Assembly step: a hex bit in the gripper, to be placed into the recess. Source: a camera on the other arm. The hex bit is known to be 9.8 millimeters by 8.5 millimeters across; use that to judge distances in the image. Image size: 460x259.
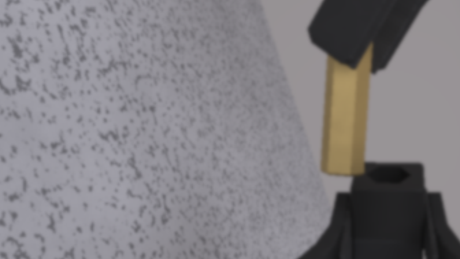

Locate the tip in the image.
(341, 174)

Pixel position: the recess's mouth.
(388, 174)

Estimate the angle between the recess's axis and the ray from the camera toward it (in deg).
65

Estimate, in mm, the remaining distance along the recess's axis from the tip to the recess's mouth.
3 mm

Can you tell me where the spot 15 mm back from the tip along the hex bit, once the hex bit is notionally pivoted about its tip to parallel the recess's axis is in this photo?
(339, 109)

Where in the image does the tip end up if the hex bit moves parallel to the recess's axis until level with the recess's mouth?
(342, 185)

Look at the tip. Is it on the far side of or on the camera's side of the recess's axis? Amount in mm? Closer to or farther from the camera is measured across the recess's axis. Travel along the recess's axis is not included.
5 mm to the camera's side

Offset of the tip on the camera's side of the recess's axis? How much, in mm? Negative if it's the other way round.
5

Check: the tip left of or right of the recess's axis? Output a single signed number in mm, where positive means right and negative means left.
-11

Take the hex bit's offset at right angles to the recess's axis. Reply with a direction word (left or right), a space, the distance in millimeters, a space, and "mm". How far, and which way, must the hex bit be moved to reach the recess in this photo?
right 11 mm

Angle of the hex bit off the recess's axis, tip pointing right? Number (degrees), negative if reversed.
-5

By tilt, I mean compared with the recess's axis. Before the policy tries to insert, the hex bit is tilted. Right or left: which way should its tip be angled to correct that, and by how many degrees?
Right, 5 degrees

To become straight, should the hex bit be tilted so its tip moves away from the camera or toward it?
It should be tilted so its tip moves away from the camera.

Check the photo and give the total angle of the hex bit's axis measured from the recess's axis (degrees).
18
